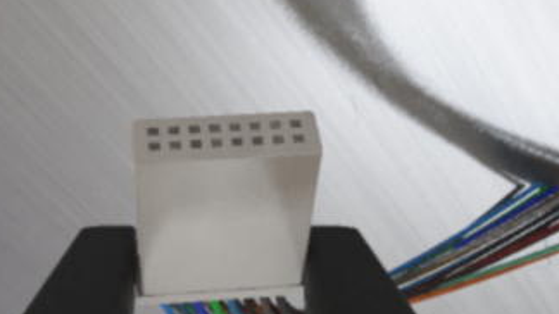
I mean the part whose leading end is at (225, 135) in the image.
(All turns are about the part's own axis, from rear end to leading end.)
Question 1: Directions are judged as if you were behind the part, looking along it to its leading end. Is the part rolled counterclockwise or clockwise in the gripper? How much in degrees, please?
Clockwise, 6 deg
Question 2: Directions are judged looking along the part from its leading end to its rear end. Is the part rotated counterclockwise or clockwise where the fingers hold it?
Counterclockwise
